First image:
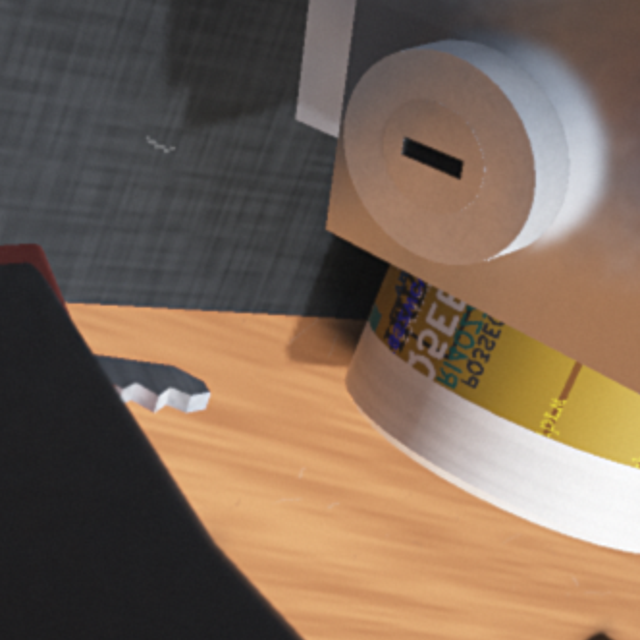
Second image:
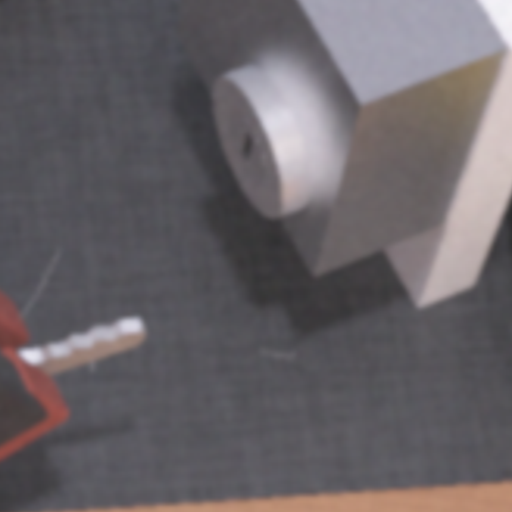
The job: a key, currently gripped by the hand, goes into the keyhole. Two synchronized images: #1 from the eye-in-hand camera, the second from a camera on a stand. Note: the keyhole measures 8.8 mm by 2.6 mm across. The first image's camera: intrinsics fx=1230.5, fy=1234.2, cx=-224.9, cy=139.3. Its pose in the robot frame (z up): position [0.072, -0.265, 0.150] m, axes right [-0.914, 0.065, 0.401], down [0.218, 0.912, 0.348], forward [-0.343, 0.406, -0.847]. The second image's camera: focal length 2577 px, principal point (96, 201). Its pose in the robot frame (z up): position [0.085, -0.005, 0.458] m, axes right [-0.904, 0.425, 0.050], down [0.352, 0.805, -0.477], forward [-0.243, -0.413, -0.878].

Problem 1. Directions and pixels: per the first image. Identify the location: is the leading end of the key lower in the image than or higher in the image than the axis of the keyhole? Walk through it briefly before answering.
Leading end at (204, 394), keyhole at (431, 157)
Gap along the axis ≈ 33.0 mm
Pushed straight in, it lands at (399, 323)
Its miss has a component of 147.8 px toward the bottom of the picture
Scale that way ≈ 7.98 px/mm
Offset = 147.8 / 7.98 = 18.5 mm
=> Lower
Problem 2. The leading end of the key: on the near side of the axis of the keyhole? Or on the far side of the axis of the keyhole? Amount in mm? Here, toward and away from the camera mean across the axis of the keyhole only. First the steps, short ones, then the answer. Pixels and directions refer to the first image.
The first image: leading end at (204, 394), keyhole at (431, 157)
The second image: leading end at (142, 326), keyhole at (247, 147)
Let g be the gap along the axis, d the offset away from the first image's camera, and s the offset downward in the first image
s ≈ 18.5 mm
In the first image it looks 33.6 mm out along the axis: 0.68 g + 0.73 d - 0.06 s = 33.6
In the second image it looks 22.8 mm across the axis (down is positive): 0.91 d + 0.42 s = 22.8
Solving: g = 33.3 mm, d = 16.5 mm
=> 16.5 mm to the far side
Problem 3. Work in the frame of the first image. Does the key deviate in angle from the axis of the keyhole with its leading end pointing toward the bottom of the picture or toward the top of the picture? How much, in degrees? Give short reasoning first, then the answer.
Leading end at (204, 394)
10 mm back along its center line: (127, 383)
If it were straight, that would be at (139, 418)
The difference has a component of 36.5 px toward the top of the picture
At about 8.46 px/mm, that's 36.5 / 8.46 = 4.3 mm
Its back end leans asin(4.3 / 10) = 25° that way, so its leading end points toward the bottom of the picture
=> 25° down
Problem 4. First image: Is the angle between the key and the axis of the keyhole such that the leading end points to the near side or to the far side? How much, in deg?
10° to the near side
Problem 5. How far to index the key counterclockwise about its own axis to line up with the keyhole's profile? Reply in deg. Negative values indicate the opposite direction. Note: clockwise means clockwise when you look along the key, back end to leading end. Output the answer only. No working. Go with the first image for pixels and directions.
-1
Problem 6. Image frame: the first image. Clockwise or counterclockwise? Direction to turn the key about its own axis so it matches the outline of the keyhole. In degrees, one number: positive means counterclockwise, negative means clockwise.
-1
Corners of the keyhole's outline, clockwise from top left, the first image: (404, 135), (464, 160), (460, 180), (401, 154)
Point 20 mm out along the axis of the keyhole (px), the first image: (310, 194)
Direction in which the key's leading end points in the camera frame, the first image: [0.99, 0.15, 0.05]
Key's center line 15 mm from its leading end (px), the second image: (64, 353)
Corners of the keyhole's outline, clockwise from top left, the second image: (246, 129), (253, 141), (248, 164), (241, 153)
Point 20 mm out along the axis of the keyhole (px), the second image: (148, 185)
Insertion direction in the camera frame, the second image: [0.90, -0.35, 0.24]
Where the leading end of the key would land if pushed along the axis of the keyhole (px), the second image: (309, 259)
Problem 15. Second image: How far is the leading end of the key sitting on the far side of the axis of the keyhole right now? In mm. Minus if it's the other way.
-9.4
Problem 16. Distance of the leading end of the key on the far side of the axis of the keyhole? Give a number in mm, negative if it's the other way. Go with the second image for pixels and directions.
-9.4
